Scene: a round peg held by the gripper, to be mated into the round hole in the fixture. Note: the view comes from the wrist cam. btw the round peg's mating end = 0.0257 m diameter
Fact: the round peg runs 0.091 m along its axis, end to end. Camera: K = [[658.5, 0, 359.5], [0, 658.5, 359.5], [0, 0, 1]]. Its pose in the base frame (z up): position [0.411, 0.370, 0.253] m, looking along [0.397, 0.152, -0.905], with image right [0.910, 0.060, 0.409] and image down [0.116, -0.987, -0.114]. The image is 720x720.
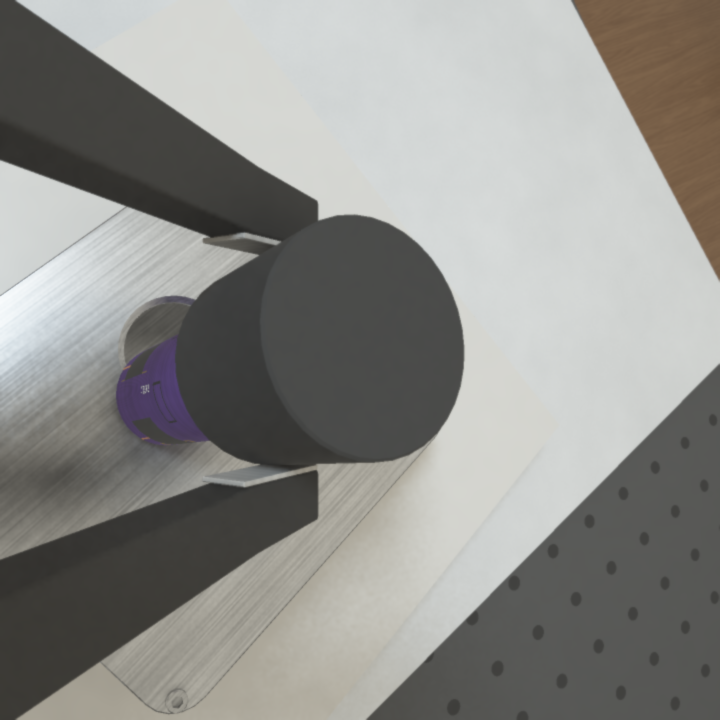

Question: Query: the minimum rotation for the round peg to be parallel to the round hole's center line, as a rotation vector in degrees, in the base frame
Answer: [3, -11, 0]
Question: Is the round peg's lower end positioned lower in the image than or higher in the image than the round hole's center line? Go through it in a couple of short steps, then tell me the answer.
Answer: Tip at (166, 395), round hole at (177, 350)
Gap along the axis ≈ 2.6 mm
Pushed straight in, it lands at (165, 396)
Its miss has a component of 46.3 px toward the bottom of the picture
Scale that way ≈ 3.75 px/mm
Offset = 46.3 / 3.75 = 12.3 mm
=> Lower
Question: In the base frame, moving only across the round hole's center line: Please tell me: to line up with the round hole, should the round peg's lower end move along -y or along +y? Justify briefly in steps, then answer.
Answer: Move right ≈ 2.6 mm, along [1.00, 0.07, 0.00]
Move toward the bottom of the picture ≈ -12.4 mm, along [0.07, -1.00, 0.00]
y: 2.6 × 0.07 + -12.4 × -1.0 = 12.6 mm
=> +y
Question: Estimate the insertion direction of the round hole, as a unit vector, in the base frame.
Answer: [0.00, 0.00, -1.00]
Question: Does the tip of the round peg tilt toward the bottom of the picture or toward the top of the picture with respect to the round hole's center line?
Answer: Down
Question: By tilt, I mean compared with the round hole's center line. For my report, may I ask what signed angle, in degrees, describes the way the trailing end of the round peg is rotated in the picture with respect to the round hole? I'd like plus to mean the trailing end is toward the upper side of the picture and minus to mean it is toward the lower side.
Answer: +2°
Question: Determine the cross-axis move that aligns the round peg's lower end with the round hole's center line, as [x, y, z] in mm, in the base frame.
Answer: [1.7, 12.5, 0.0]
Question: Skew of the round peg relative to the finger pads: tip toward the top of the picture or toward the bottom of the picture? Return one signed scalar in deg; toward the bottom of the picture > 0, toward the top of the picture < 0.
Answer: 8
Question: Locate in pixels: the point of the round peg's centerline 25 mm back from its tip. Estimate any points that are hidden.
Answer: (203, 384)
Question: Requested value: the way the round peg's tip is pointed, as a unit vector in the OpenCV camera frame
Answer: [-0.57, 0.14, 0.81]
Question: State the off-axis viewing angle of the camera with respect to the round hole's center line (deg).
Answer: 11
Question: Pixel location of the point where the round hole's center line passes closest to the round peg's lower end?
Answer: (178, 348)
